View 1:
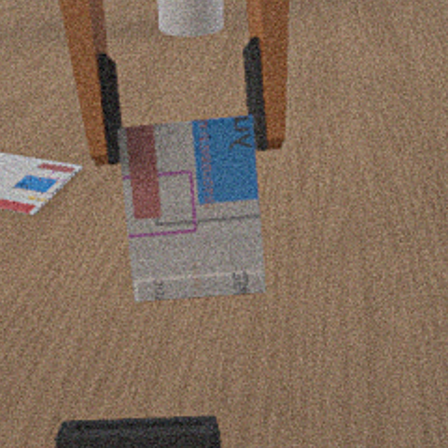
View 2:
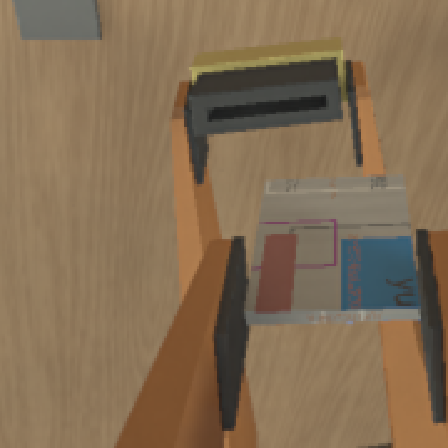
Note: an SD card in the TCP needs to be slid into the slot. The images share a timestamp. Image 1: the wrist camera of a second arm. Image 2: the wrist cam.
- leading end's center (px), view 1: (199, 296)
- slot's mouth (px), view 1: (138, 425)
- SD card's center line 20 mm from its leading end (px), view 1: (190, 188)
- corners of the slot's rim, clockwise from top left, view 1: (75, 425), (201, 420), (202, 425), (73, 430)
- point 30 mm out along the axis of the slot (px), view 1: (131, 269)
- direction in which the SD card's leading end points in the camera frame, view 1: [0.09, 0.99, 0.11]
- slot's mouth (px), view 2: (266, 108)
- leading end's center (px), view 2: (334, 182)
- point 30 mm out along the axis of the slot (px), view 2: (257, 175)
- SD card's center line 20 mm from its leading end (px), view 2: (333, 258)
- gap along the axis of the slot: 25.2 mm
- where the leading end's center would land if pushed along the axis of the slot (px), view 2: (330, 125)
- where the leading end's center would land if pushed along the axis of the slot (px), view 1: (205, 432)

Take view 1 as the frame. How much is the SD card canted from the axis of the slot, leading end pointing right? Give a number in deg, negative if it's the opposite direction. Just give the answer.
3

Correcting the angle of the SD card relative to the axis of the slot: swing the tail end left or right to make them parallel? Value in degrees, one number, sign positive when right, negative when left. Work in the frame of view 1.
3

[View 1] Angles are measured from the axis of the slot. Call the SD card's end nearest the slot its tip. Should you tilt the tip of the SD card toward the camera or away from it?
toward

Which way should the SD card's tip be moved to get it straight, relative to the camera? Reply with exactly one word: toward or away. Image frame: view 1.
toward

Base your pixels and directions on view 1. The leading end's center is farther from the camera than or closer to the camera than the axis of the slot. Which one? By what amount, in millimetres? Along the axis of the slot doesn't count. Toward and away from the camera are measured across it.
4.9 mm closer

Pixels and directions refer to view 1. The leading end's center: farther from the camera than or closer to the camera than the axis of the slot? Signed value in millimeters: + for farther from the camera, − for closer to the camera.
-4.9

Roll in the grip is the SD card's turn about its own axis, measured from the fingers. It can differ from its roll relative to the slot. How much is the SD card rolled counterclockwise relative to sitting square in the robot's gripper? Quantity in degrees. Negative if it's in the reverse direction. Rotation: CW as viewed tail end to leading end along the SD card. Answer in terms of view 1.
0

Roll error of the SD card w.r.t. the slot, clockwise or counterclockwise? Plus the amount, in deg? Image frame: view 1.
3 degrees clockwise
